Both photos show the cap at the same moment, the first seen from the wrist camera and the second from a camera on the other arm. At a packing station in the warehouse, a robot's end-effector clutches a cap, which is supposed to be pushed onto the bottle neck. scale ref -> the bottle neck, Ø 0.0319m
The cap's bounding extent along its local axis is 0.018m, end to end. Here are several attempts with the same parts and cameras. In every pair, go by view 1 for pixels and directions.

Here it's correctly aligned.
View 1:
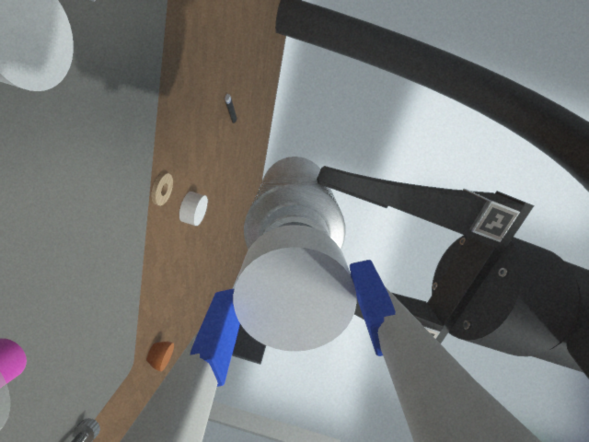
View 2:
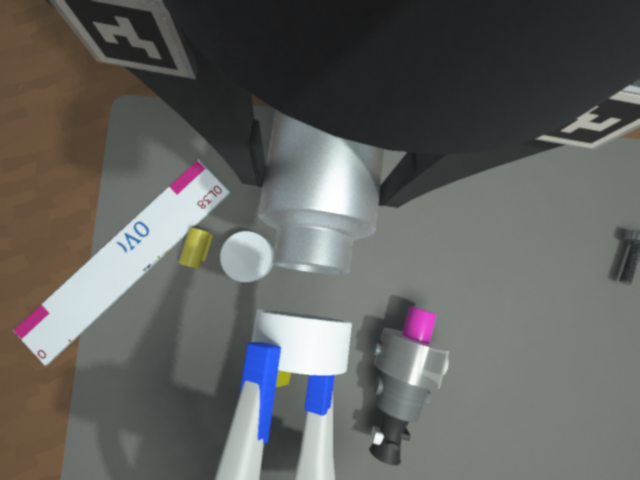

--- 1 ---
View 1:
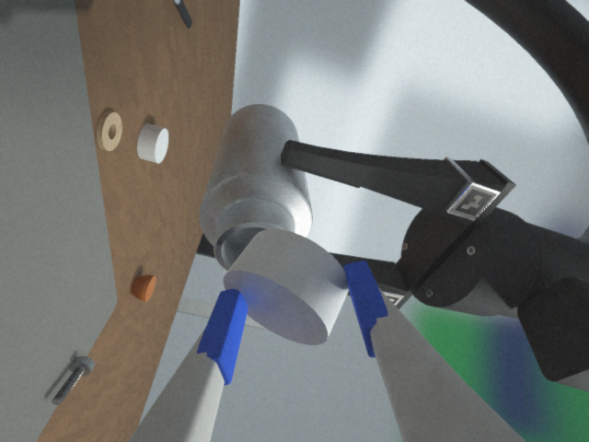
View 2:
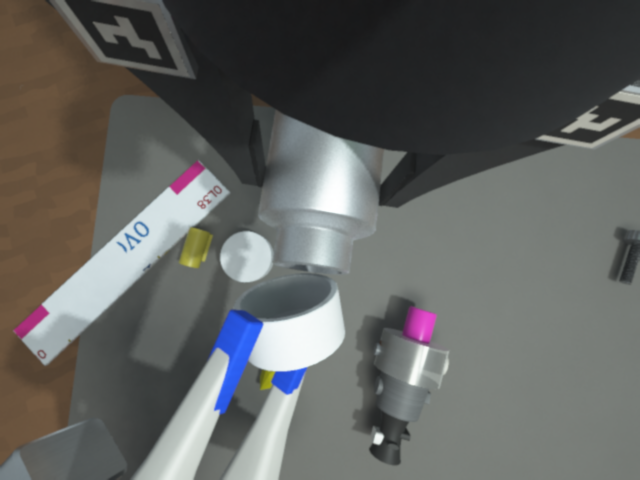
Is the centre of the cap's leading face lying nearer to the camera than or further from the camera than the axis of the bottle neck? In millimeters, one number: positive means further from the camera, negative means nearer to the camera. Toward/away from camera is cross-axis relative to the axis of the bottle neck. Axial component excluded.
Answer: -3
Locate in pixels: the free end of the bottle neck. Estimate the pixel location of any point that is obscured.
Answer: (255, 253)
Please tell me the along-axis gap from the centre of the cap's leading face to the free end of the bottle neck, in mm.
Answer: 12
